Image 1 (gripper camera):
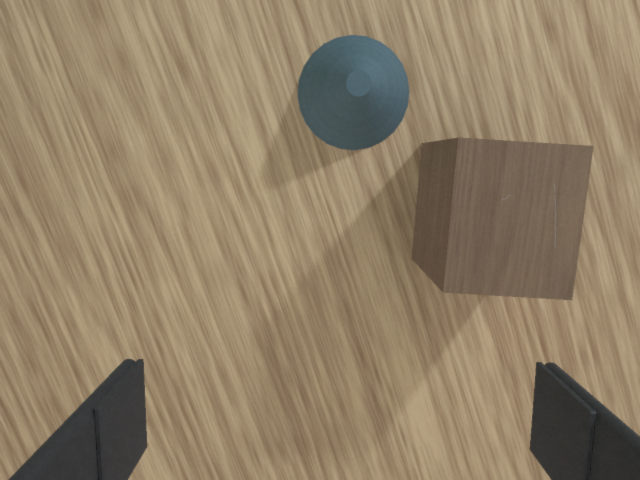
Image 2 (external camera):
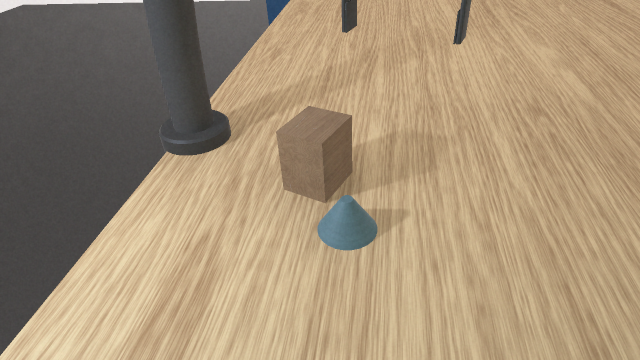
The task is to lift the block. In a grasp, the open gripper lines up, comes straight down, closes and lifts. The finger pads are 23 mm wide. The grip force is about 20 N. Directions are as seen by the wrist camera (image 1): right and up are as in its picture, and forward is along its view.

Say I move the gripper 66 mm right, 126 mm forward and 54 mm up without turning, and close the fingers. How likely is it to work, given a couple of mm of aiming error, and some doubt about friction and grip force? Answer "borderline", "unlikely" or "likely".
likely

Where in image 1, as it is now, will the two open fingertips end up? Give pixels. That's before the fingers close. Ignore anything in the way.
(369, 210) and (563, 212)
